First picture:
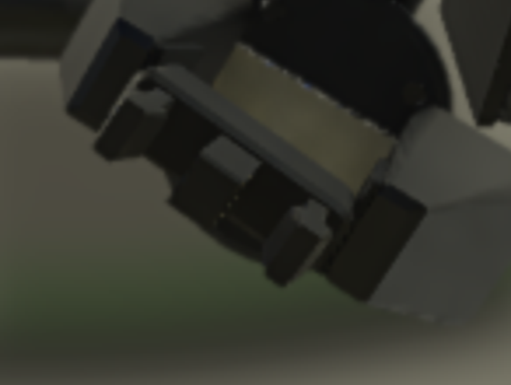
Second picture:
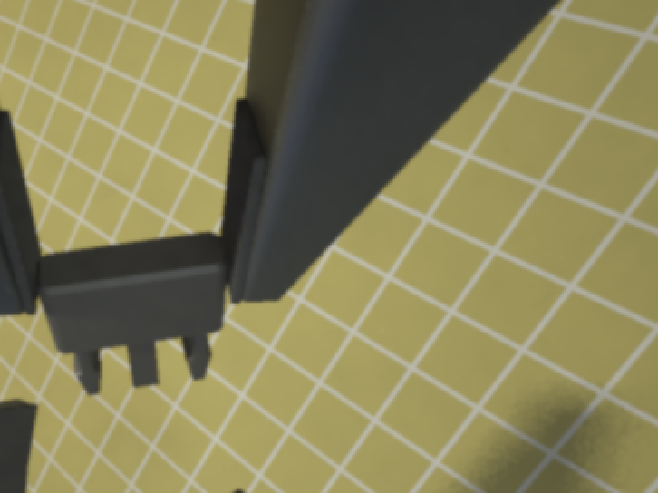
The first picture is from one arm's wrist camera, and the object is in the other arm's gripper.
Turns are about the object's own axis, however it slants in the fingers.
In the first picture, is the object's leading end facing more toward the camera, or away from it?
toward

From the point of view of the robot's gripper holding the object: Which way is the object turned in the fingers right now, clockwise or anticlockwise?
anticlockwise
